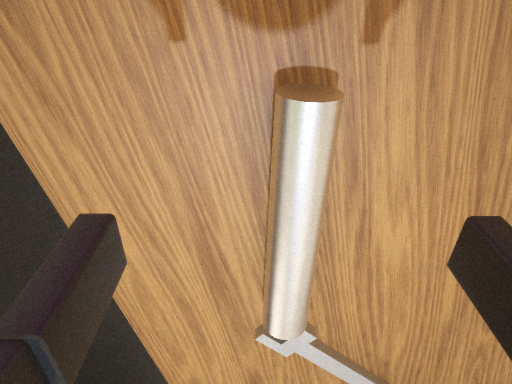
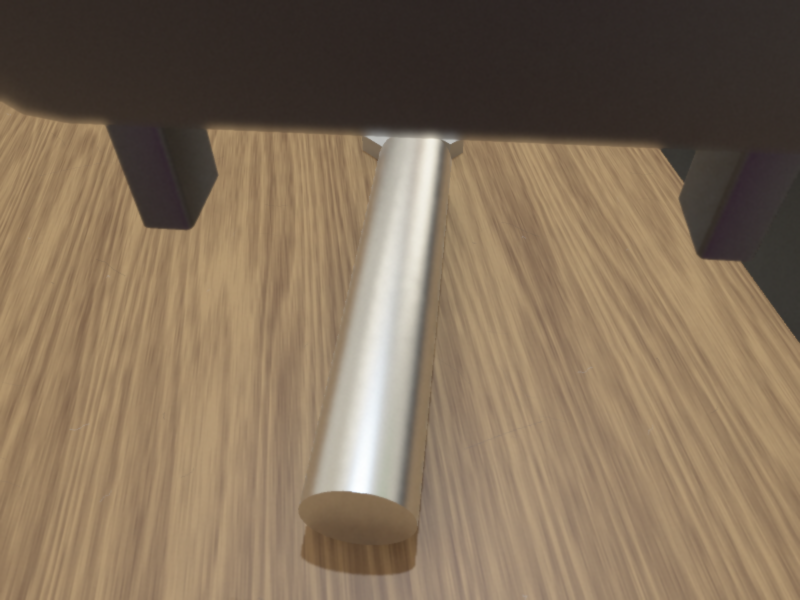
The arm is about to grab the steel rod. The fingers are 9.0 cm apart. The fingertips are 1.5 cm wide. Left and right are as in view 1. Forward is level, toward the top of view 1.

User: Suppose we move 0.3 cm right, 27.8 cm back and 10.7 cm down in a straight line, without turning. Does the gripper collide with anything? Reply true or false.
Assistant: false
